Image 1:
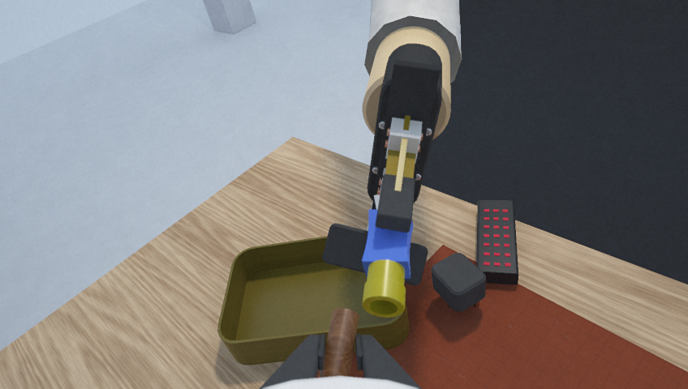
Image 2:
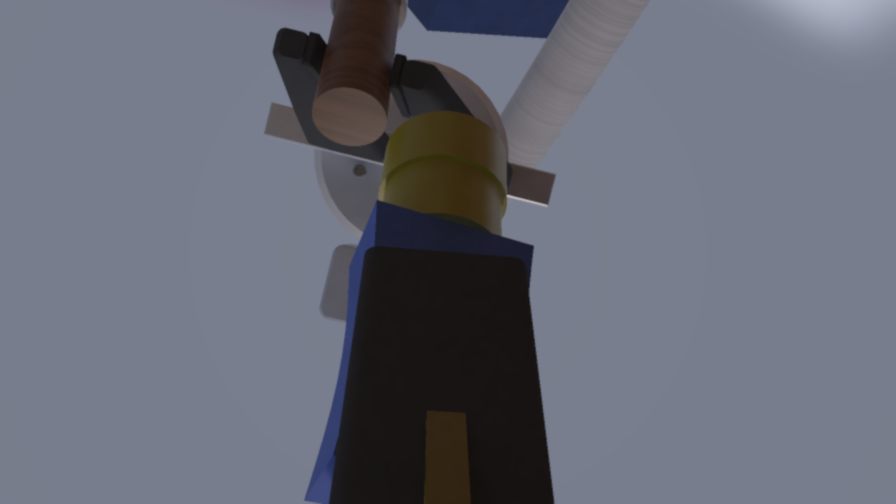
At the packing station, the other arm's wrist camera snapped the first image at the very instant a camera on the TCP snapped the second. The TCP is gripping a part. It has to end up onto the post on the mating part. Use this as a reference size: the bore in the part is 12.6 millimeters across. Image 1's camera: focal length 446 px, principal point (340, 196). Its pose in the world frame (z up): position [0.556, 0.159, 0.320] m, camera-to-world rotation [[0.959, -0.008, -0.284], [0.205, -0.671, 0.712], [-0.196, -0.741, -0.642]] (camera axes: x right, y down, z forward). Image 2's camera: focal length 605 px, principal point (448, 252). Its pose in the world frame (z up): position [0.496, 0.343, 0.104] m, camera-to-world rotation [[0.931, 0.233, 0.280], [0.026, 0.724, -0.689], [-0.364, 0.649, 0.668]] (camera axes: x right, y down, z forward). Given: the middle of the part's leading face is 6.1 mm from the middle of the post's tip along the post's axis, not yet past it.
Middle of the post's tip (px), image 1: (345, 314)
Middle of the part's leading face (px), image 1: (383, 307)
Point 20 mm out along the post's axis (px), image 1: (353, 274)
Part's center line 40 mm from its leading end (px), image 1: (389, 234)
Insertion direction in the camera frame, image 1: [-0.18, 0.75, -0.63]
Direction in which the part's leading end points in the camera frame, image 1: [-0.14, 0.74, -0.66]
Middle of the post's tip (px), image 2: (349, 118)
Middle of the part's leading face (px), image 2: (445, 158)
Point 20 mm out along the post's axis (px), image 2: (332, 214)
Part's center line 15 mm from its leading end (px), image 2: (440, 231)
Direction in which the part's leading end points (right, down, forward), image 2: [0.05, -0.77, 0.64]
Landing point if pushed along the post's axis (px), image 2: (446, 132)
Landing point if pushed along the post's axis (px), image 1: (381, 320)
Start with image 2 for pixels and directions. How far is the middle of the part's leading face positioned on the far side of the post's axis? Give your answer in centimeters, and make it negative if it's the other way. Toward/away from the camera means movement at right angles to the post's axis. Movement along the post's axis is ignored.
0.05
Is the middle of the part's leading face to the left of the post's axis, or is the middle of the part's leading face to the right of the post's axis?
Right
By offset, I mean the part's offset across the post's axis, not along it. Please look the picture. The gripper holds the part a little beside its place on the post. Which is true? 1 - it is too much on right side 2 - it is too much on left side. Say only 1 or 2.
1
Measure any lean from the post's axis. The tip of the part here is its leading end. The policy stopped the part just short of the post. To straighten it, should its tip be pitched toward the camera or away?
Its tip should be pitched toward the camera.
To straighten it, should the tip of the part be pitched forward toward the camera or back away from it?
The tip should be pitched forward toward the camera.
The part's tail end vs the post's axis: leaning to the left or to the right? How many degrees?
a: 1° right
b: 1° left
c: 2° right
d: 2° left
d
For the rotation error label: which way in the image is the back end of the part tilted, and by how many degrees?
Left, 2°
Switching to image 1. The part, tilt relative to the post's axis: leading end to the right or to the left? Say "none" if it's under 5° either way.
none
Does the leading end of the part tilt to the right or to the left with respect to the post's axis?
Right
